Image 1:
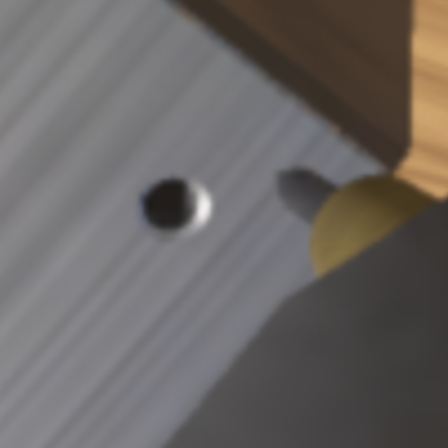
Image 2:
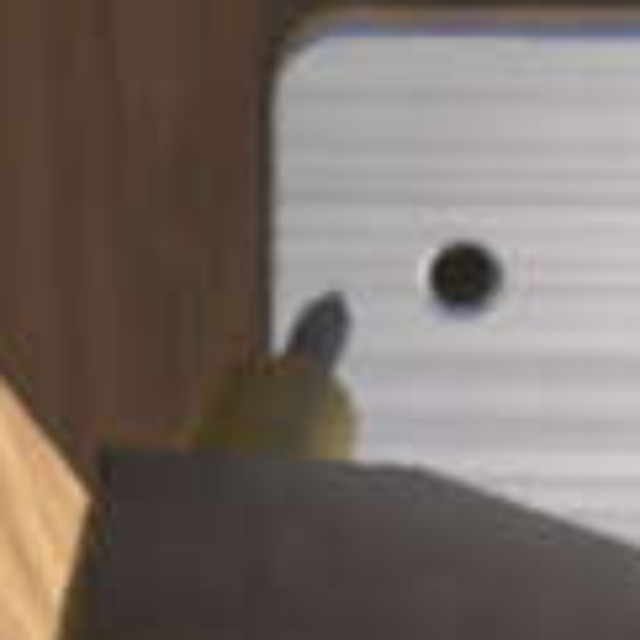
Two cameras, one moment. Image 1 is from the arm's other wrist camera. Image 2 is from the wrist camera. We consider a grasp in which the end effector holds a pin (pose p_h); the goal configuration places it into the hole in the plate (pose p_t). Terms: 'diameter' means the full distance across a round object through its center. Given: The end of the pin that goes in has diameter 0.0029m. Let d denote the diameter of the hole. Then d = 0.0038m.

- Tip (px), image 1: (277, 174)
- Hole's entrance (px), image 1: (173, 207)
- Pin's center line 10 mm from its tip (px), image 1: (334, 212)
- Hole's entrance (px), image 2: (460, 280)
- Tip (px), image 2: (338, 291)
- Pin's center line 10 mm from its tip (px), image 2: (303, 371)
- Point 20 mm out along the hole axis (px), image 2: (453, 440)
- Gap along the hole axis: 6 mm
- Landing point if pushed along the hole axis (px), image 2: (345, 251)
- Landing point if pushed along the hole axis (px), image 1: (253, 146)
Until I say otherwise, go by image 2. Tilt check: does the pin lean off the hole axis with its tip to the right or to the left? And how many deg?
6° right
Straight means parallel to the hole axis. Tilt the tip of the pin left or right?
Left
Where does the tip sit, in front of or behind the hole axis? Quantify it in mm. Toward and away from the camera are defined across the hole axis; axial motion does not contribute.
1 mm in front
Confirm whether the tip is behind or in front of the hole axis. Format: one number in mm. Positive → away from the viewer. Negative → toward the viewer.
-1
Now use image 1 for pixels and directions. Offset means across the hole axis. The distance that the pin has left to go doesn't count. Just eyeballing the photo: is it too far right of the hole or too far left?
It's too far right.
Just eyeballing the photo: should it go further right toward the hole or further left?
It should go further left.
